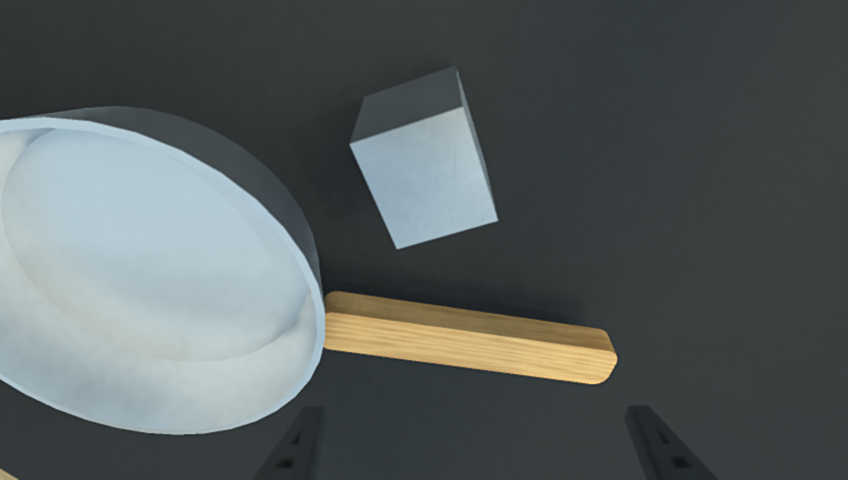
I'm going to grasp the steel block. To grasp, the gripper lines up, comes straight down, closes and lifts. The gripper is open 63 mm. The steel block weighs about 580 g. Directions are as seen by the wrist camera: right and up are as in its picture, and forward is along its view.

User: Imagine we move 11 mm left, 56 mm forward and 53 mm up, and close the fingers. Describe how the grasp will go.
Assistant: The fingers miss it, and close on air.
